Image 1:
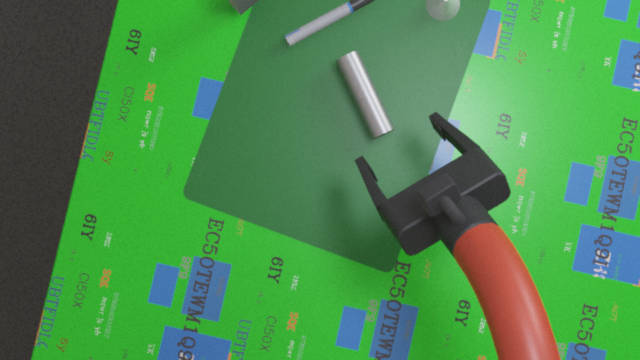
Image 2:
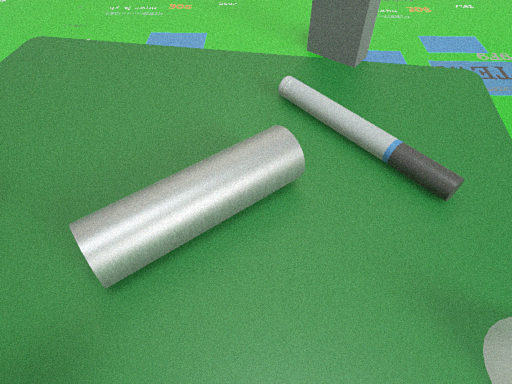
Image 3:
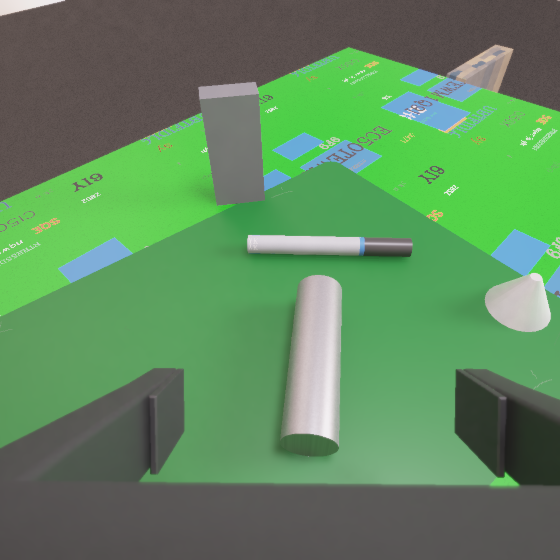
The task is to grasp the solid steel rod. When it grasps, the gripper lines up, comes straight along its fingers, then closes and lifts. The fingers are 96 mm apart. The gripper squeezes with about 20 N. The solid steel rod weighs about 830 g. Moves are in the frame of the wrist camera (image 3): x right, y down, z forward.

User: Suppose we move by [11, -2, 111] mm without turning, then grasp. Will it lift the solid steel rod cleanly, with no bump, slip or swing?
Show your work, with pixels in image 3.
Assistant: Open fingertips: [242, 346] and [397, 346]
Their height above the table: 38 mm
Way in: clear.
The fingers overlap it by 5 mm from their tips.
They meet a corner or a slope.
That's too steep for friction to hold.
Answer: No

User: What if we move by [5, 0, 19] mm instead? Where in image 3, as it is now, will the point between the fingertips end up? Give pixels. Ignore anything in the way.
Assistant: [325, 386]

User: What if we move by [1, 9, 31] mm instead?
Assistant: [313, 399]

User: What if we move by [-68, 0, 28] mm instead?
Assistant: [150, 381]

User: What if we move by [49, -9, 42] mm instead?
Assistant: [417, 353]
